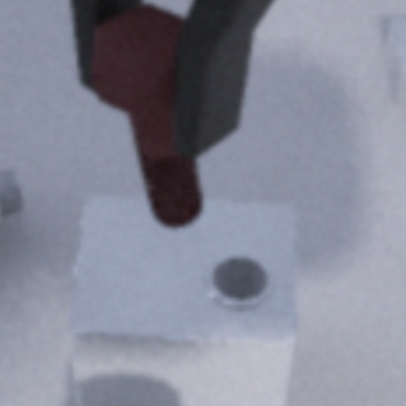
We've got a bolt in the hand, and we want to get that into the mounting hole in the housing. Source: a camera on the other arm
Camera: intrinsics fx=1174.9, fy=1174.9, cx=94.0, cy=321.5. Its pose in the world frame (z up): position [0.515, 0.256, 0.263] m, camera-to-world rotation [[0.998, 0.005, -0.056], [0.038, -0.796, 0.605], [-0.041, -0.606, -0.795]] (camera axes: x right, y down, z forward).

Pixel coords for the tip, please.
[177, 207]
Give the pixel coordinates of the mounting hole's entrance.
[240, 278]
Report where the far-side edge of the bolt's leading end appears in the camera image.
[178, 185]
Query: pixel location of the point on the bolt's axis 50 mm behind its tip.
[146, 61]
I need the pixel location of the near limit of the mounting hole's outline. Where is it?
[239, 300]
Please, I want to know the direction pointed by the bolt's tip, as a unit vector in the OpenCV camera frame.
[0.18, 0.45, 0.87]
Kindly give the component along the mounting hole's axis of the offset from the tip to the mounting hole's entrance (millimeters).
27.2 mm
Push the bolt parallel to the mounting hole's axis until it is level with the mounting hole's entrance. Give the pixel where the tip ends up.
[175, 284]
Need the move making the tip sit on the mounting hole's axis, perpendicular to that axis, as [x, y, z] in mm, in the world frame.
[15.5, 1.9, 0.0]
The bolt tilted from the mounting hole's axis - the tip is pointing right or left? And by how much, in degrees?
right, 7°
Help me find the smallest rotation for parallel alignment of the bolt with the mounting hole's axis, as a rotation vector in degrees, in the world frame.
[-10, 8, 0]
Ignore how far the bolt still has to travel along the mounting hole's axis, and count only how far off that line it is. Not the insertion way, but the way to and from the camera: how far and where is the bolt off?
2.9 mm too close to the camera
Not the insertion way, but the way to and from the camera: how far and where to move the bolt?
2.9 mm farther from the camera
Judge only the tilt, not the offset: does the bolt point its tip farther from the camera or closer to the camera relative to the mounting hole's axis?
farther
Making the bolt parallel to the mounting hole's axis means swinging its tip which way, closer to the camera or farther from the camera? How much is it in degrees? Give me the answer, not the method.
closer, 10°
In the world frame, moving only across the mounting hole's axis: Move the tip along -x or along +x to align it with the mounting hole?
+x
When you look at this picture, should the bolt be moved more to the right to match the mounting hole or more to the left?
right
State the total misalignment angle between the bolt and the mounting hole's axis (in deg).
13°
